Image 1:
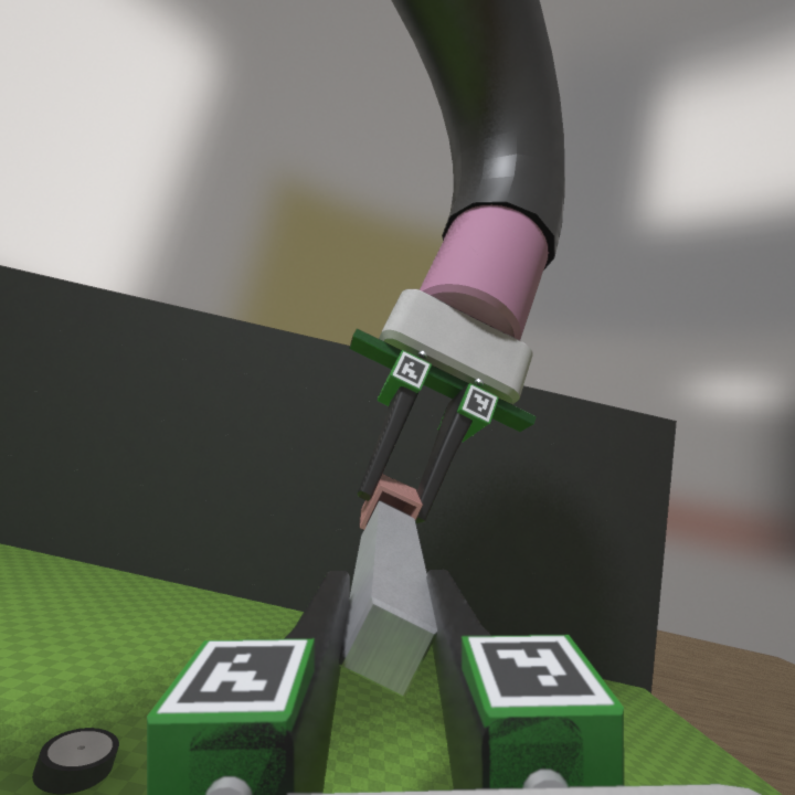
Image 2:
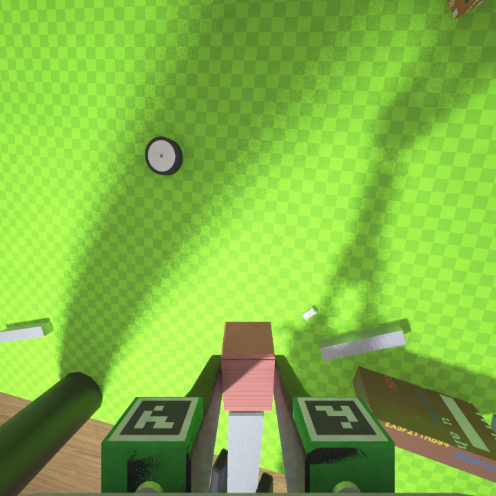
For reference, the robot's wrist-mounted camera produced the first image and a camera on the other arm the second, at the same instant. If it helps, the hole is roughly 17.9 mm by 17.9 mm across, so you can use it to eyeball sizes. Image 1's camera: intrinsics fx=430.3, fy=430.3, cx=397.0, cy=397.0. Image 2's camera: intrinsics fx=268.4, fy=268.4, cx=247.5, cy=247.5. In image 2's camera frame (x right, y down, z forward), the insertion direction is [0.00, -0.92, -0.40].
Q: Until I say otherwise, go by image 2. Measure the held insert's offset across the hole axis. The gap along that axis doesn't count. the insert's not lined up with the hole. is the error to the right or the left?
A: to the left
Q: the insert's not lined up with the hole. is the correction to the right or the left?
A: to the right
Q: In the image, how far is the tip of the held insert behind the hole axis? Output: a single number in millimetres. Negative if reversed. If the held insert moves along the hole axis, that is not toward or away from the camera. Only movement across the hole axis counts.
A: 2.4
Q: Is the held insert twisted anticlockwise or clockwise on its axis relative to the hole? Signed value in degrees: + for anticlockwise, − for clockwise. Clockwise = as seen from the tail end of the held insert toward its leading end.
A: -1
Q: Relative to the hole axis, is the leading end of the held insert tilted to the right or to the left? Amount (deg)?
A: Right, 2 degrees
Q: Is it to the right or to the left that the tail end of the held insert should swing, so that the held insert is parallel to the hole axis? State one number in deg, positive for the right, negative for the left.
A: 2
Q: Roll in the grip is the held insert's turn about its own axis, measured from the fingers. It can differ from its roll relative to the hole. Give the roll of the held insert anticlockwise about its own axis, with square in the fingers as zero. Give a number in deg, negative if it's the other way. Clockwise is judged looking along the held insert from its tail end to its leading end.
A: -27
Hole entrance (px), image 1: (391, 516)
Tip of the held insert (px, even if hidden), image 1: (387, 526)
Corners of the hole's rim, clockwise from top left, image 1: (382, 490), (416, 506), (400, 541), (365, 525)
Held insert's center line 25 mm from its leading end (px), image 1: (387, 546)
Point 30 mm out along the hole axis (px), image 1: (394, 538)
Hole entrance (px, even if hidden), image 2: (247, 389)
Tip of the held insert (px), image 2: (246, 398)
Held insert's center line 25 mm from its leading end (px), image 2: (244, 430)
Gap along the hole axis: 9.5 mm
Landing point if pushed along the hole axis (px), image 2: (246, 385)
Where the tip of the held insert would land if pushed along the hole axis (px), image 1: (387, 520)
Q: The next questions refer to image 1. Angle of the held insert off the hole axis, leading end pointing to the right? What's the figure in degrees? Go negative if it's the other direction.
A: 2
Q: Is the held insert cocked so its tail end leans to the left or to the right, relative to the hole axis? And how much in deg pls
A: Left, 2 degrees
